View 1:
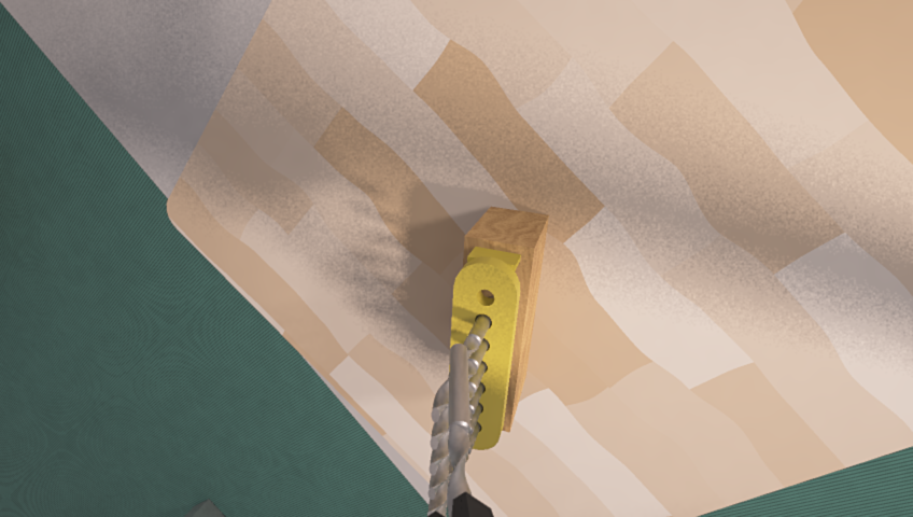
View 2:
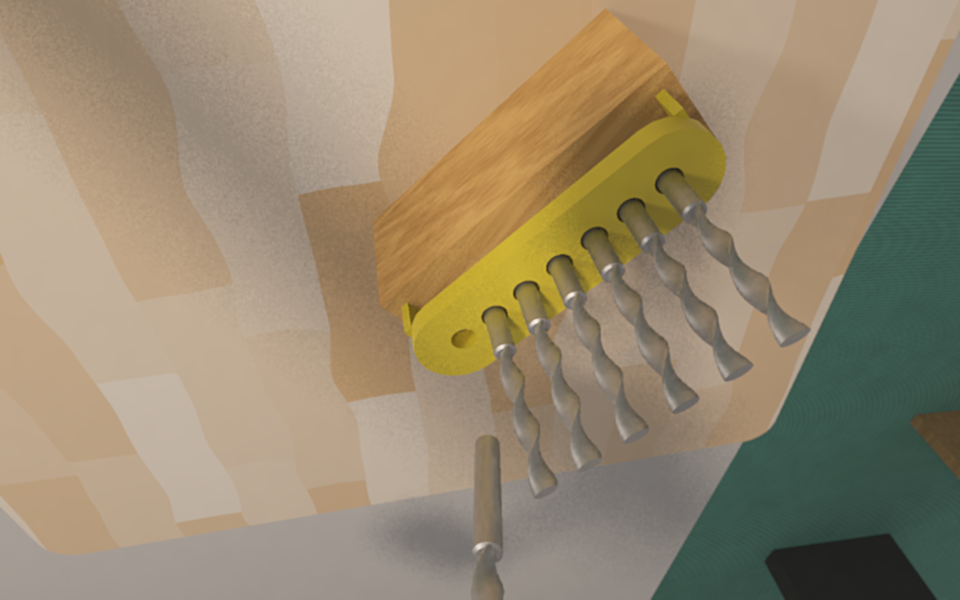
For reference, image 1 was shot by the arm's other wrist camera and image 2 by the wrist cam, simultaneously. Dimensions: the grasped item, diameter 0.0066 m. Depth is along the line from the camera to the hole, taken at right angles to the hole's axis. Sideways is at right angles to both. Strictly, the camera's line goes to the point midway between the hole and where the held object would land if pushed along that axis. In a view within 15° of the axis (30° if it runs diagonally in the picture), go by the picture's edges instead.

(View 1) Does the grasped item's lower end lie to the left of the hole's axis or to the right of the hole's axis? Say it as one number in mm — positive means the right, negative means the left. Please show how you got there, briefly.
Leading end at (458, 349), hole at (485, 297)
Gap along the axis ≈ 40.6 mm
Pushed straight in, it lands at (486, 298)
Its miss has a component of 1.5 px to the right
Scale that way ≈ 2.23 px/mm
Offset = 1.5 / 2.23 = 0.7 mm
Answer: 0.7
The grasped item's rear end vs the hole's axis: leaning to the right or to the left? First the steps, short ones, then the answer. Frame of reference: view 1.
Leading end at (458, 349)
50 mm back along its center line: (459, 469)
If it were straight, that would be at (401, 453)
The difference has a component of 58.6 px to the right
At about 3.74 px/mm, that's 58.6 / 3.74 = 15.7 mm
Its rear end leans asin(15.7 / 50) = 18° that way, so its leading end points to the left
Answer: right
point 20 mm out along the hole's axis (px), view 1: (472, 320)
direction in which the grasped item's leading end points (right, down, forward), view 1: [0.01, -0.43, 0.90]
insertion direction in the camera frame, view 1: [0.33, -0.36, 0.88]
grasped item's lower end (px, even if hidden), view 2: (487, 443)
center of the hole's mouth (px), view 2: (464, 339)
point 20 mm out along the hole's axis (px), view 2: (475, 386)
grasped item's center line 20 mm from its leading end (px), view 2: (487, 497)
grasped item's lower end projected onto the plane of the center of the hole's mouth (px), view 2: (463, 337)
